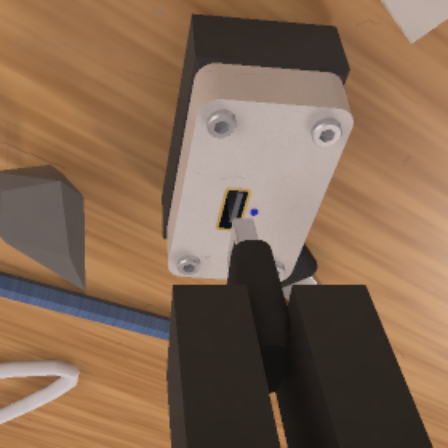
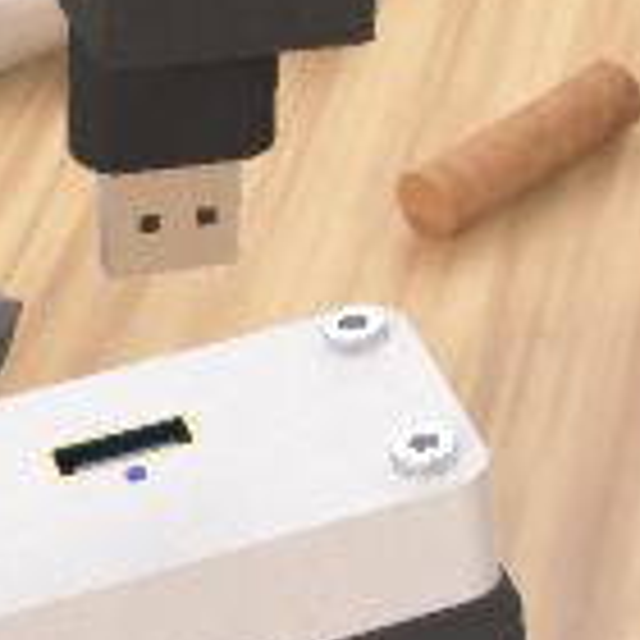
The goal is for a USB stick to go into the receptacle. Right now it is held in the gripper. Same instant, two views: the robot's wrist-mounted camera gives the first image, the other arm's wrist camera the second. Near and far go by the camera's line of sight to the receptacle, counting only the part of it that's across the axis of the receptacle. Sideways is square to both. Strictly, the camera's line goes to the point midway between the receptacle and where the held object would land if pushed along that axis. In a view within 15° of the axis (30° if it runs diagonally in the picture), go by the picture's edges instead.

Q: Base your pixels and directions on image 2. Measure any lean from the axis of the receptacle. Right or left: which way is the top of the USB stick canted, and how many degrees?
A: Right, 9.7 degrees
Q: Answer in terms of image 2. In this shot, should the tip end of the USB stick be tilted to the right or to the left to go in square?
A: It should be tilted to the right.
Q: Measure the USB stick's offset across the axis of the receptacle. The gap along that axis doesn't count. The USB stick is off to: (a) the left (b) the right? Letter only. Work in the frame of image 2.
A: b
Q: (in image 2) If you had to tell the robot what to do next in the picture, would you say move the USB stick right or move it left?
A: I'd say move it left.
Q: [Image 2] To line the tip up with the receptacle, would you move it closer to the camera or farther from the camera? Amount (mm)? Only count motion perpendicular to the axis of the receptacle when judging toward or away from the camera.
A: Closer, 2.4 mm
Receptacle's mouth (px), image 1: (233, 210)
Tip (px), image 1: (239, 240)
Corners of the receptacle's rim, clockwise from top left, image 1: (228, 189), (248, 191), (237, 229), (218, 227)
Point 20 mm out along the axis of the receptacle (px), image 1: (239, 270)
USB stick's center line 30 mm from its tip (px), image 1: (259, 333)
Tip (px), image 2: (168, 262)
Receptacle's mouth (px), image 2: (122, 446)
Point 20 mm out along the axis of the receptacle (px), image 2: (89, 268)
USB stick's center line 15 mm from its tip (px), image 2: (173, 119)
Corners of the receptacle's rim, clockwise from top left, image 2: (49, 450), (182, 415), (195, 442), (61, 478)
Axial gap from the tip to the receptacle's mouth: 17.7 mm
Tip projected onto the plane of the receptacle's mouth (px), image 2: (195, 418)
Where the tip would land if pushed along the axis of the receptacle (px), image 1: (233, 187)
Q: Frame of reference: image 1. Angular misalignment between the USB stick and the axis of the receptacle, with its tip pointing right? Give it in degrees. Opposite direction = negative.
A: -3.2
